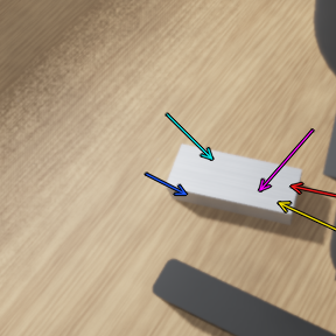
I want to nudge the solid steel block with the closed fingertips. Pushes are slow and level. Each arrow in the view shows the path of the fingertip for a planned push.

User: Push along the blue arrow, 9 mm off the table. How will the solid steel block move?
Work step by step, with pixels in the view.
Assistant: The push goes from [146, 174] to [185, 194].
In the view, it goes mostly right.
The center of mass is at [235, 184].
The push's line passes below the center of mass.
Pushing right, below the center of mass, turns it counterclockwise.
Answer: It slides, and turns counterclockwise by about 10° (seen from above).
